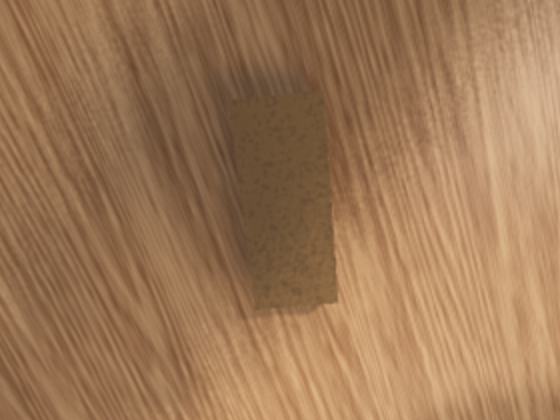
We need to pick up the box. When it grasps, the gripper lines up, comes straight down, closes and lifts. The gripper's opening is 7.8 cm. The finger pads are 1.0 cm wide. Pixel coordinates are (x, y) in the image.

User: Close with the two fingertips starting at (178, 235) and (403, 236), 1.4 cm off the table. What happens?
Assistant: It's held firmly, and lifts cleanly.
